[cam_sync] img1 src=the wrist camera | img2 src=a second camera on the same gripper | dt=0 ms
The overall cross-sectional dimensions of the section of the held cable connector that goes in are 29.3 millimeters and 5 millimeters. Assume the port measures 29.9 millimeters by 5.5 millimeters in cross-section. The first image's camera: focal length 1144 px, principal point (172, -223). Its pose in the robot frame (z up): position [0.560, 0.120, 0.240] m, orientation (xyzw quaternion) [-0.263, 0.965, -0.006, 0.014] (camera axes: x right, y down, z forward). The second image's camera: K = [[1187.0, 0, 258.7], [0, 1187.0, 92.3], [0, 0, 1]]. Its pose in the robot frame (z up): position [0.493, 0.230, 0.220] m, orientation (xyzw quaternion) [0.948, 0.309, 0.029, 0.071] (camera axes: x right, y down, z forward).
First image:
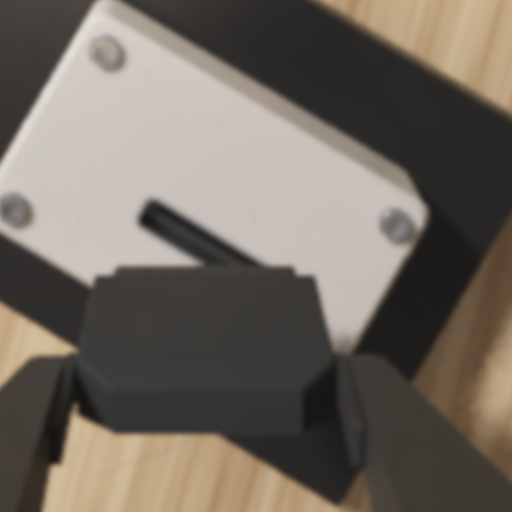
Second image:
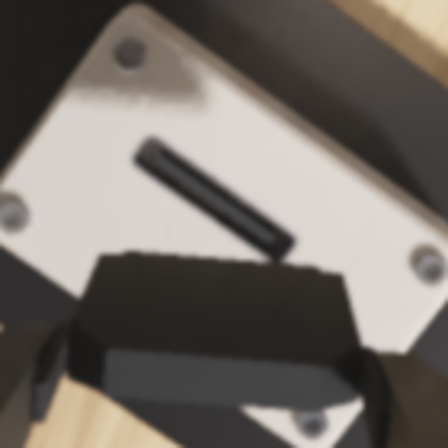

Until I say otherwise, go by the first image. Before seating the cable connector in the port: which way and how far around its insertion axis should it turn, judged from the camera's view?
clockwise 31.0°

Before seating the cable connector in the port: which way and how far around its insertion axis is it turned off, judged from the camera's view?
counterclockwise 31.0°

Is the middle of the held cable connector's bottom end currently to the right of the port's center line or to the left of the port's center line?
left

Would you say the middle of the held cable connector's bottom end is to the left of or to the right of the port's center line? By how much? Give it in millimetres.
2 mm left

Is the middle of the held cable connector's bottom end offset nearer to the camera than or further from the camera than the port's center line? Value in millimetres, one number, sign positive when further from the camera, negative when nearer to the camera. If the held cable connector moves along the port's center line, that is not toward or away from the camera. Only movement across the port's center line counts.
-5

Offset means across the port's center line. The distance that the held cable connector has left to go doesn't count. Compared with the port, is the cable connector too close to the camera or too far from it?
Too close

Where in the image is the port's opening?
(214, 252)

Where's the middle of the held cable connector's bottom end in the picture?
(204, 279)

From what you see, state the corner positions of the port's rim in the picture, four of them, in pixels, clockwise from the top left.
(150, 196), (293, 282), (278, 308), (135, 222)

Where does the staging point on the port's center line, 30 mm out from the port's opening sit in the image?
(216, 329)

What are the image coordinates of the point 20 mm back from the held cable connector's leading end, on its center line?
(205, 338)

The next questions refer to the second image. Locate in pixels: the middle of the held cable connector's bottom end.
(220, 273)

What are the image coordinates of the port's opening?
(215, 200)

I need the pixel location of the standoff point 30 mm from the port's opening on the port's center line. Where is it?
(209, 253)

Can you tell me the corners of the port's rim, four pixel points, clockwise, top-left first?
(150, 134), (299, 239), (279, 265), (130, 161)

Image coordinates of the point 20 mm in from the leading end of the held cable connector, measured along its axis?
(217, 320)

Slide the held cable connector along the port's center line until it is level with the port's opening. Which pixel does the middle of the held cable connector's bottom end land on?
(223, 230)

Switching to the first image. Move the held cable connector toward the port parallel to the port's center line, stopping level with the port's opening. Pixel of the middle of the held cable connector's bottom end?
(203, 225)

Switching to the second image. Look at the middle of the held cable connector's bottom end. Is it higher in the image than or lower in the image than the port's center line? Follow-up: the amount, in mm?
5 mm lower

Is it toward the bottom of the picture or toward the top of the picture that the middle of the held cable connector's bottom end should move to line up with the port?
up
